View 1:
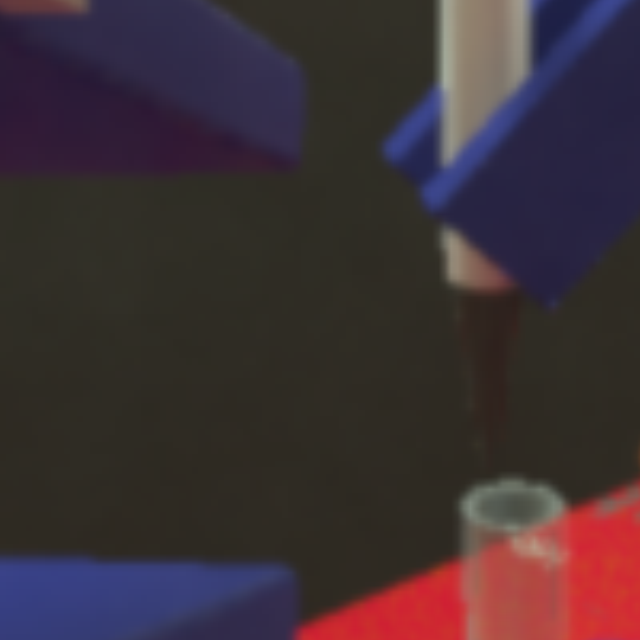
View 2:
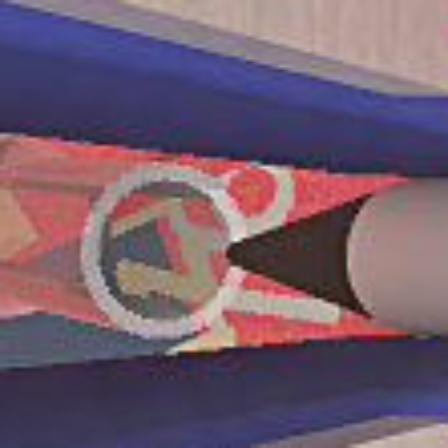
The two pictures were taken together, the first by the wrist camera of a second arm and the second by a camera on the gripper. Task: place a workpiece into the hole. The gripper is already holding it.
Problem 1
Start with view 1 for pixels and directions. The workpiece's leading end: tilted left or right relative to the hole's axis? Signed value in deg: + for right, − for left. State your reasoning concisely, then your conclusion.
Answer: Leading end at (489, 468)
50 mm back along its center line: (485, 142)
If it were straight, that would be at (480, 135)
The difference has a component of 5.1 px right
At about 7.44 px/mm, that's 5.1 / 7.44 = 0.7 mm
Its back end leans asin(0.7 / 50) = 1° that way, so its leading end points left
Answer: -1

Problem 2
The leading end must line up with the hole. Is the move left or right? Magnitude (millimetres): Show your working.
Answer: Leading end at (489, 468), hole at (513, 506)
Gap along the axis ≈ 6.9 mm
Pushed straight in, it lands at (490, 510)
Its miss has a component of 23.0 px left
Scale that way ≈ 6.92 px/mm
Offset = 23.0 / 6.92 = 3.3 mm
Answer: 3.3 mm right

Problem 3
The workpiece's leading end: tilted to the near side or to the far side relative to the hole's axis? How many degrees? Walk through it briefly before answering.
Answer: If it were straight, the workpiece would be seen about 64° from end-on
It's seen about 61° from end-on
Its back end leans 64 - 61 = 3° to the near side, so its leading end points to the far side
Answer: 3 deg to the far side

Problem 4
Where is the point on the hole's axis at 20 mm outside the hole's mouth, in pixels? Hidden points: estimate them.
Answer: (510, 380)

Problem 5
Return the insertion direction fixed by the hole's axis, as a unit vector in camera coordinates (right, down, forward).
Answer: [0.06, 0.92, 0.38]

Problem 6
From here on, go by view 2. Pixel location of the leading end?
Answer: (238, 254)

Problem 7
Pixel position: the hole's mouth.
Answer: (166, 250)

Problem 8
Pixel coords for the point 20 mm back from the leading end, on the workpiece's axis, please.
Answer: (347, 255)

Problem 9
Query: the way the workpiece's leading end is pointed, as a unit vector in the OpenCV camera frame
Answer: [-0.56, 0.00, 0.83]

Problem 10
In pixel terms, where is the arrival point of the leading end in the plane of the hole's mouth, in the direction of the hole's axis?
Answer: (205, 249)
